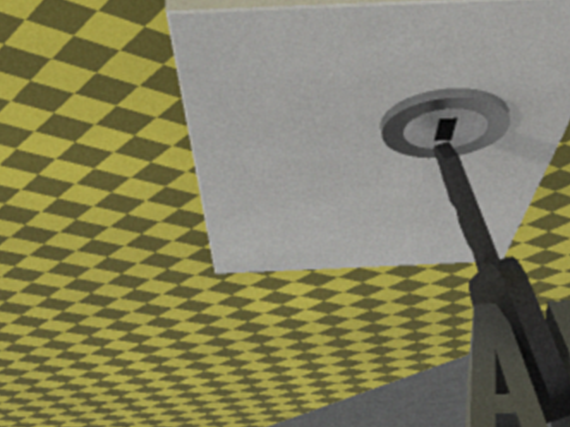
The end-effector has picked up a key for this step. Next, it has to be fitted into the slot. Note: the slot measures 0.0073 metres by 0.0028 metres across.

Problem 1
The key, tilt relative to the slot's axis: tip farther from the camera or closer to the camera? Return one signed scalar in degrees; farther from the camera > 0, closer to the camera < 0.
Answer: -13
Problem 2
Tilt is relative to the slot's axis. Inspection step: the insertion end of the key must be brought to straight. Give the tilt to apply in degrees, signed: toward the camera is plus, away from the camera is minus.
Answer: -13°
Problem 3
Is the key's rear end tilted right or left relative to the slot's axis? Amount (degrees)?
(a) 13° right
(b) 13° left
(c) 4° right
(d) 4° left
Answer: a
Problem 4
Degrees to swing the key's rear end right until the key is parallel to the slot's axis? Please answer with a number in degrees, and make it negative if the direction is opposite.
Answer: -13
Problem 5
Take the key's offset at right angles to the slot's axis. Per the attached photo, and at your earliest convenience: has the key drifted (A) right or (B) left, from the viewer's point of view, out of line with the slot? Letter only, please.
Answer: B
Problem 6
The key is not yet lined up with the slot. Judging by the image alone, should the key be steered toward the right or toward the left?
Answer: Toward the right
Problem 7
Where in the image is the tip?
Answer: (440, 145)
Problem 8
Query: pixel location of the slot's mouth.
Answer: (445, 129)
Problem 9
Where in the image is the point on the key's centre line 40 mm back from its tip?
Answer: (543, 407)
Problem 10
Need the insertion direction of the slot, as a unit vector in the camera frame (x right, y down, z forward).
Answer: [-0.05, -0.86, 0.50]
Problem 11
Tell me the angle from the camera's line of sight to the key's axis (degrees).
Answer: 77°
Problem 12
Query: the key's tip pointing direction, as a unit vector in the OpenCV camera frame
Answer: [-0.31, -0.90, 0.32]
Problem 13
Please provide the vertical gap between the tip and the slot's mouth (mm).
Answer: 2.1 mm
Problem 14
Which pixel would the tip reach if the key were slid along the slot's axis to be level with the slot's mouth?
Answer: (438, 132)
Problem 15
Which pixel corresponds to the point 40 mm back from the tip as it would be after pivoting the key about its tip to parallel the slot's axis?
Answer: (476, 414)
